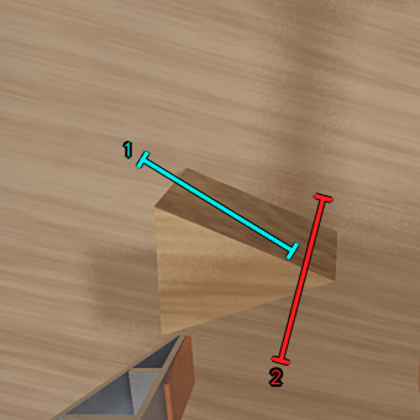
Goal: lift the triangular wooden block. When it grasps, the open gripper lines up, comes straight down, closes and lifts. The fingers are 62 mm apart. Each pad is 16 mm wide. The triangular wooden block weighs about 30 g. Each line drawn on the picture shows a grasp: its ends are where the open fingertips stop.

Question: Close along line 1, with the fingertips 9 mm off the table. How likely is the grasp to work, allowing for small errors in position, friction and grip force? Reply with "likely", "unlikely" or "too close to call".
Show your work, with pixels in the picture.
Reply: Open fingertips: [142, 159] and [292, 250]
Way in: a finger hits the triangular wooden block at [284, 296].
Answer: unlikely
